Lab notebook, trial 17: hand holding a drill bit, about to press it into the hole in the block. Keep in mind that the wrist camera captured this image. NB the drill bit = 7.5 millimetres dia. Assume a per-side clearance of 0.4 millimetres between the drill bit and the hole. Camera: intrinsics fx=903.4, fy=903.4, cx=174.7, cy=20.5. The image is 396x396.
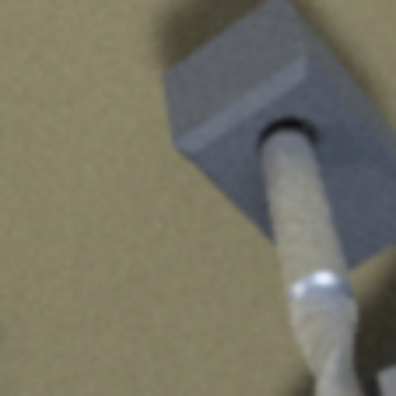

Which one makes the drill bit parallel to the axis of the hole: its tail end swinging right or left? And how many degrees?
3° right

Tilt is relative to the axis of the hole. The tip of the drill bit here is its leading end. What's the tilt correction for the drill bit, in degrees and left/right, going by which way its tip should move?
3° left

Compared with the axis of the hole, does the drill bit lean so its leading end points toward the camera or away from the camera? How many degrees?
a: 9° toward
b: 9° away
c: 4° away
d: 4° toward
b

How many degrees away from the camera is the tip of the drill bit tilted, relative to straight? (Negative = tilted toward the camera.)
9°
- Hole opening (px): [288, 143]
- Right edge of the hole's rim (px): [315, 134]
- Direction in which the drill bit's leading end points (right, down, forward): [0.00, -0.37, 0.93]
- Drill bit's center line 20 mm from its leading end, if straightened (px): [318, 250]
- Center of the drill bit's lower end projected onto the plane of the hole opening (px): [283, 144]
